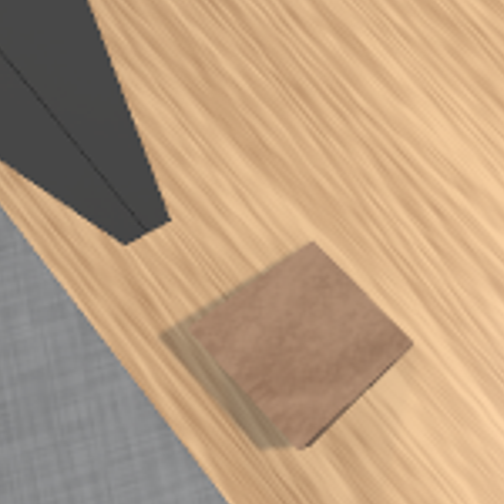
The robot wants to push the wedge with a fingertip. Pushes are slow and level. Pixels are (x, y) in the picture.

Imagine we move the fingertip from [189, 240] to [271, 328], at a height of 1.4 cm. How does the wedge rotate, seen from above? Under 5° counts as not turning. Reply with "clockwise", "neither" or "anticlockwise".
neither
